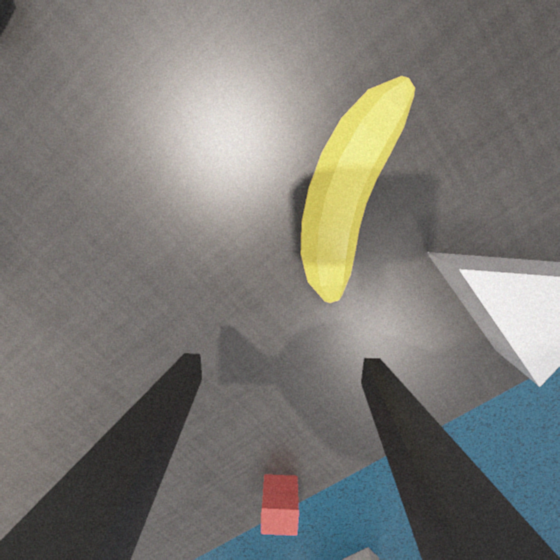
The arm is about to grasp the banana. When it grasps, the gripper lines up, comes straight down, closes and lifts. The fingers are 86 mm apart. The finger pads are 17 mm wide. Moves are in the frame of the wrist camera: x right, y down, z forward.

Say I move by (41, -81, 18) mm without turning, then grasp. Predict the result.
It's held firmly, and lifts cleanly.

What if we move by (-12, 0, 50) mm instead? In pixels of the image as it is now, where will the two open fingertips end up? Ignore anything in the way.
(203, 345) and (326, 348)

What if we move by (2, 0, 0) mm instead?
(205, 365) and (366, 369)

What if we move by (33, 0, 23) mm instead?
(265, 354) and (406, 358)
